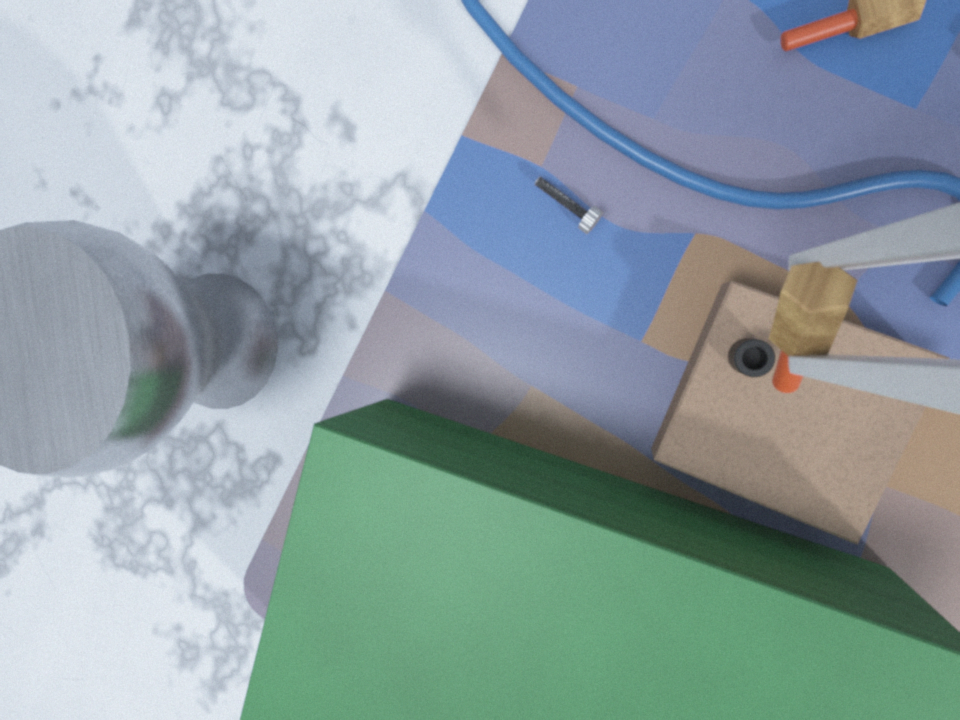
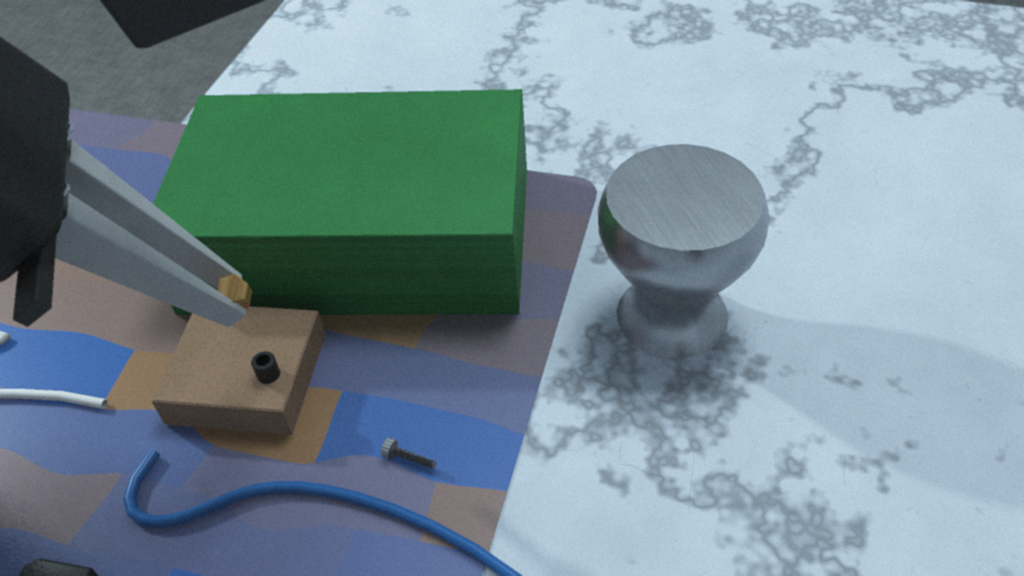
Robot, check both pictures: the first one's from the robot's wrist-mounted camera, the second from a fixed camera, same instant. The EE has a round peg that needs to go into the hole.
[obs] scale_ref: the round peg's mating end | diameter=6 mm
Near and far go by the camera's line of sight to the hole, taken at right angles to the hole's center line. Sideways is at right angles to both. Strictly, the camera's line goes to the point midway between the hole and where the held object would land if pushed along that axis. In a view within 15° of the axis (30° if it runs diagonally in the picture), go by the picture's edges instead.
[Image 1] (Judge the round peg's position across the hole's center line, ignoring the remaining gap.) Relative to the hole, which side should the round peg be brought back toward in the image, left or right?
Right
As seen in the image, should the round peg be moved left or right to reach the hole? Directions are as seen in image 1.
Right
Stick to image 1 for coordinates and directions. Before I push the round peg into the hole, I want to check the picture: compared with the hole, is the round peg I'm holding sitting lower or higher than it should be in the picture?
lower
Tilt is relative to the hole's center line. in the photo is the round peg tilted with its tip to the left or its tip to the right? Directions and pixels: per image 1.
right
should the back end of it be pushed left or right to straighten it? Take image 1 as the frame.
right
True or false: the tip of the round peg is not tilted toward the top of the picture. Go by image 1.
True
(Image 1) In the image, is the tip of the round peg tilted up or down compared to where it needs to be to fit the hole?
down
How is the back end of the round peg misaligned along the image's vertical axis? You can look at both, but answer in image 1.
Tilted up
